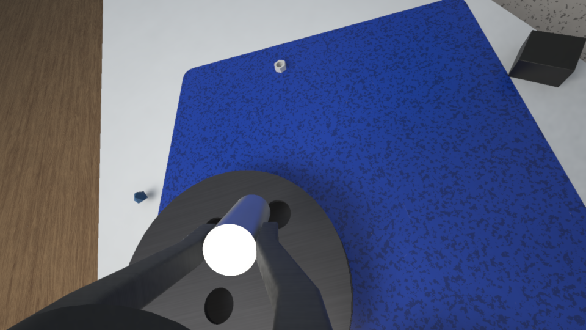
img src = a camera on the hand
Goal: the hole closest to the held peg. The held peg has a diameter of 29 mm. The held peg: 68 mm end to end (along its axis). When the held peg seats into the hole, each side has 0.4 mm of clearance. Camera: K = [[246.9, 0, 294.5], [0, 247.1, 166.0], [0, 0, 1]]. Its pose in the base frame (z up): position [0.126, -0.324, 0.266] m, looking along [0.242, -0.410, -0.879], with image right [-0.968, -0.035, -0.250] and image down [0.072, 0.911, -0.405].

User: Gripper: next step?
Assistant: Tilt the held peg's rear end 12° left and 32° up in the image, pivoting on its tip. Move the held peg 3.4 mm right and 10.1 mm up in the image. Then slide it straight in.
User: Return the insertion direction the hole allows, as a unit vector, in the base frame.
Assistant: [0.00, 0.00, -1.00]
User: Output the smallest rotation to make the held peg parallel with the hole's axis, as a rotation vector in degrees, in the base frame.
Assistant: [31, 14, 0]
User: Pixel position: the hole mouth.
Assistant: [276, 214]
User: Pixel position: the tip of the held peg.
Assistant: [252, 212]
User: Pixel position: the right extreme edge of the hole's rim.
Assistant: [290, 213]
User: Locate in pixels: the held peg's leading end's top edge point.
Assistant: [251, 194]
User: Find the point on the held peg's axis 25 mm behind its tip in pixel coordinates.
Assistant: [246, 222]
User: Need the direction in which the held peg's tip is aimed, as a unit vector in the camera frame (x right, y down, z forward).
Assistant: [0.00, -0.12, 0.99]
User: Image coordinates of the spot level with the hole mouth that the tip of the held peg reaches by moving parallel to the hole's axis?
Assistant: [273, 224]
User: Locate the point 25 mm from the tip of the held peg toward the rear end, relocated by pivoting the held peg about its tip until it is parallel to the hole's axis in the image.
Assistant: [238, 203]
